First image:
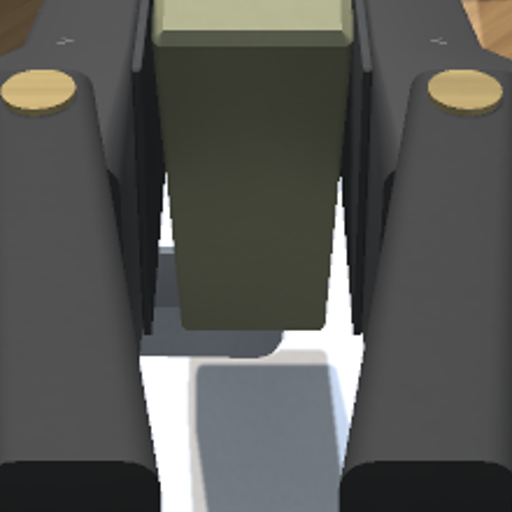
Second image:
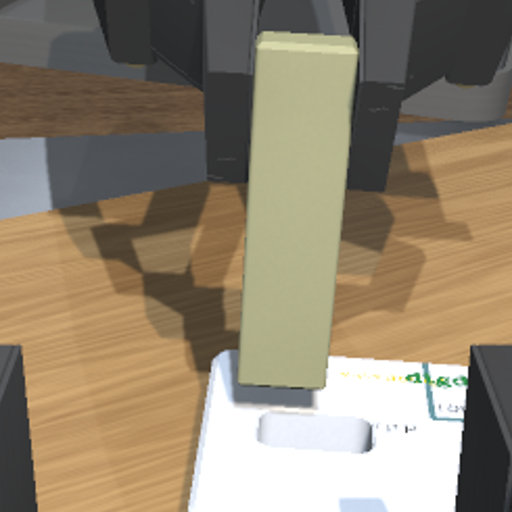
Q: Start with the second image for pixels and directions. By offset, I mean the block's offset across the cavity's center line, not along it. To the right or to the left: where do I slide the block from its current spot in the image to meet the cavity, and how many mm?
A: To the right, 6.5 mm
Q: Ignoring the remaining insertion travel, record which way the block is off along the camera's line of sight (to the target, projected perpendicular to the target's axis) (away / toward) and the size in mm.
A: Away, 2.6 mm
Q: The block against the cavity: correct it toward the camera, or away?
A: toward the camera
